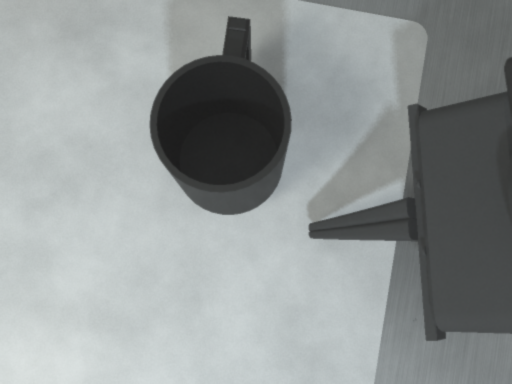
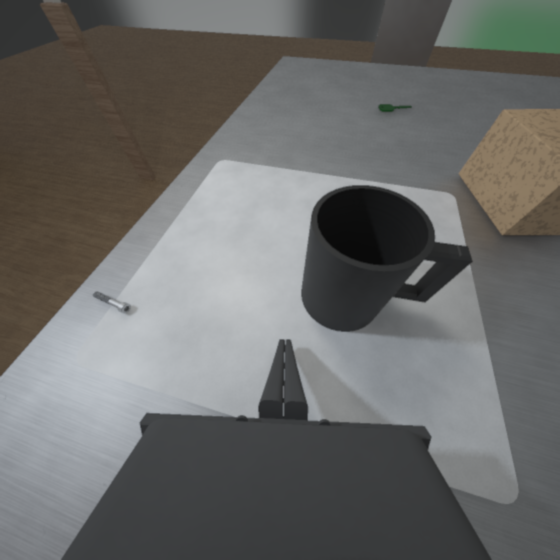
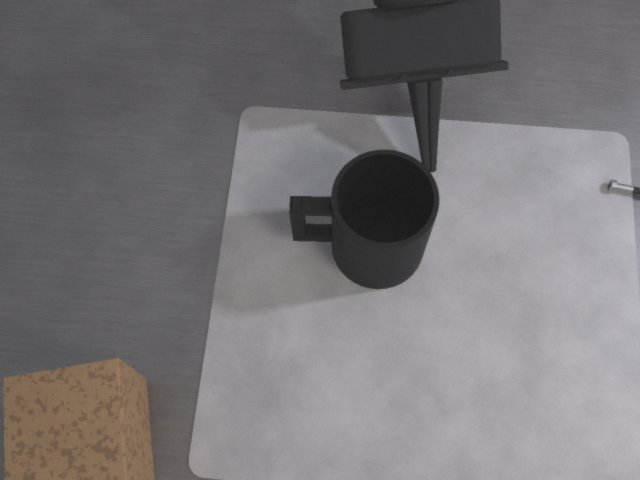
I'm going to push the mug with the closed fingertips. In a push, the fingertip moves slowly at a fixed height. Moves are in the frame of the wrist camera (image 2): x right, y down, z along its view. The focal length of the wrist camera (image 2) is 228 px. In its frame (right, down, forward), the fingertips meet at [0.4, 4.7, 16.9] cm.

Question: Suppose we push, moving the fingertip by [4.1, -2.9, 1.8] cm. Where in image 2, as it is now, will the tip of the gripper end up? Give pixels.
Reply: [334, 301]

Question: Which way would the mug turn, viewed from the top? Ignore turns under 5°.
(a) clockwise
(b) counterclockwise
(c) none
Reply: c

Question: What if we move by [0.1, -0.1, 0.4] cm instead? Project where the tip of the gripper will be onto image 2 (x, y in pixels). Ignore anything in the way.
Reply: [286, 339]

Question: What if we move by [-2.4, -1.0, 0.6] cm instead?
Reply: [253, 327]
